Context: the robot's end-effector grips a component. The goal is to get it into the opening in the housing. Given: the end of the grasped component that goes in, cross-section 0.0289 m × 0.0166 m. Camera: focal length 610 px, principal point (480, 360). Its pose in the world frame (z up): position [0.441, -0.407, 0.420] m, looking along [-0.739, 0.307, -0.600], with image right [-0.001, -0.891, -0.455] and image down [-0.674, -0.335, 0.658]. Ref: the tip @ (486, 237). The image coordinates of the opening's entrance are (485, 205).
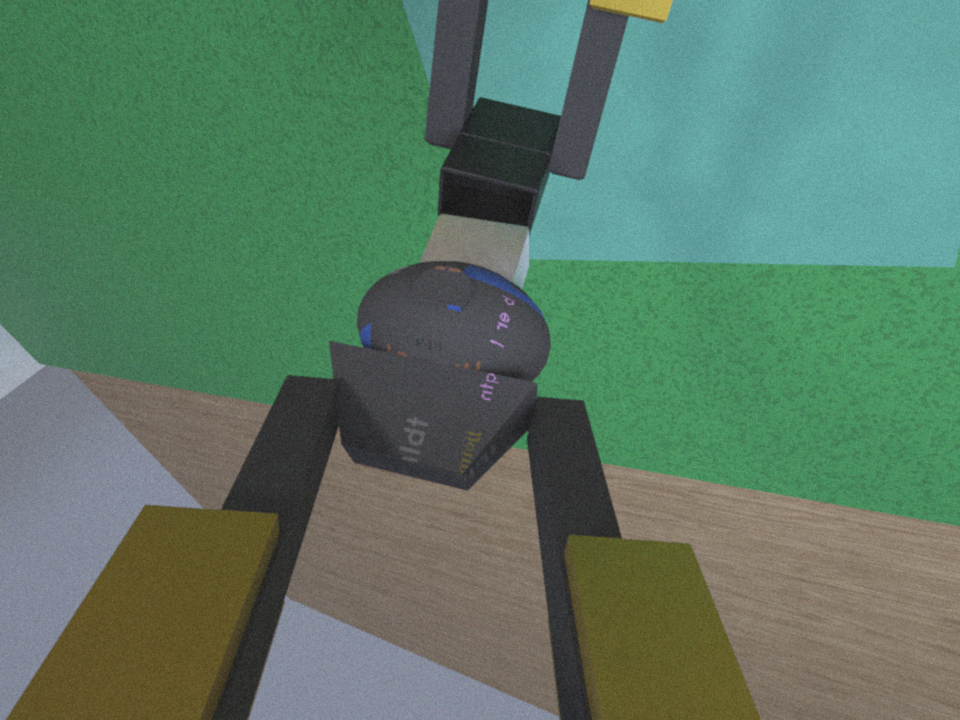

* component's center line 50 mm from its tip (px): (440, 369)
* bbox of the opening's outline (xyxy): [440, 171, 533, 237]
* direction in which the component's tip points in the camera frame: [0.27, -0.84, 0.48]
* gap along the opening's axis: 16.4 mm
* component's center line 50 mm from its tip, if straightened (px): (441, 350)

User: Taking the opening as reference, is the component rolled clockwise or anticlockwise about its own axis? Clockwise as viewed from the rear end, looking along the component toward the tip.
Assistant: anticlockwise

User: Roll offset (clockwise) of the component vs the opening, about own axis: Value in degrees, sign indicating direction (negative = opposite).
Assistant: -8

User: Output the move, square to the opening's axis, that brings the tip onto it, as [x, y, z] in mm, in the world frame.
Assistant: [0.4, 4.3, 1.0]

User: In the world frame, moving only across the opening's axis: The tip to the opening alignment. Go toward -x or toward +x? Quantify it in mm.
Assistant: +x, 0.4 mm

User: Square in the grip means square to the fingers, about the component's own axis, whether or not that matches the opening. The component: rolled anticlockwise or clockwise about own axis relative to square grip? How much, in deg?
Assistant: anticlockwise, 10°

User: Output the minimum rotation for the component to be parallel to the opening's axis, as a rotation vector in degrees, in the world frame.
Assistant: [1, 10, 2]

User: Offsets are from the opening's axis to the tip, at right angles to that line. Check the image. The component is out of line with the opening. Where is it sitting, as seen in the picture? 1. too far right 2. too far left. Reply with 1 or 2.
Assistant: 1

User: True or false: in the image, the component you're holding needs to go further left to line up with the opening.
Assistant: True

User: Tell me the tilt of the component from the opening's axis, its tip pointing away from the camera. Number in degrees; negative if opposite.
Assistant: -10

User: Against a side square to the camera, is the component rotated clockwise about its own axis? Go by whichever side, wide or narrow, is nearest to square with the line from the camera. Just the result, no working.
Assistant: no
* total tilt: 11°
